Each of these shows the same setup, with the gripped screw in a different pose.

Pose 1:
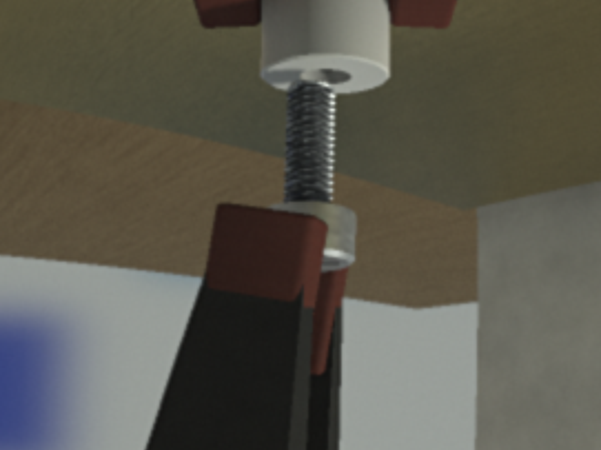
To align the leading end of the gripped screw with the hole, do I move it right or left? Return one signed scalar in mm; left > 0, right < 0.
-2.4

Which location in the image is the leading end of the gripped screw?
(310, 88)

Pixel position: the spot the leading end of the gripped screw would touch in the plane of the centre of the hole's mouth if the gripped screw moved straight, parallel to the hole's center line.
(310, 74)

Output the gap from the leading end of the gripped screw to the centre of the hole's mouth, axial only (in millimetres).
2.6

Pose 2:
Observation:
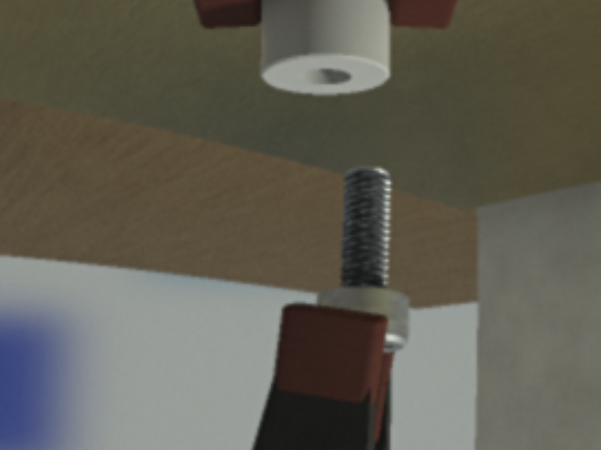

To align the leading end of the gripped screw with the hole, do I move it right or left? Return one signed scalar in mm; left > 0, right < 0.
7.0

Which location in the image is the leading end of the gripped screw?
(367, 174)

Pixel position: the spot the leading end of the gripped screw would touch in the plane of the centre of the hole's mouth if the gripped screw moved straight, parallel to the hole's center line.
(366, 85)

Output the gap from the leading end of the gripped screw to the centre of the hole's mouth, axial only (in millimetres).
16.3

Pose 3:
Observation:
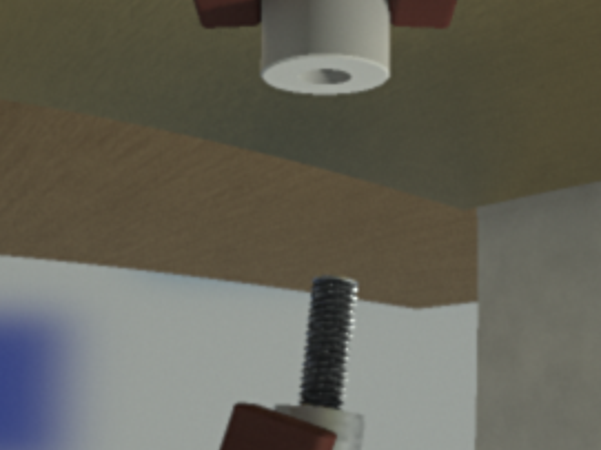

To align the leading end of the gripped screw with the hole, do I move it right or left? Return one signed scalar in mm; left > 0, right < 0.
1.7

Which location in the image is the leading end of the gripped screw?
(335, 280)

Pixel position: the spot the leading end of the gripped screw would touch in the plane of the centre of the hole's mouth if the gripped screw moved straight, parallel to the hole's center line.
(335, 81)

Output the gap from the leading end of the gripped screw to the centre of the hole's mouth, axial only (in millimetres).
34.8
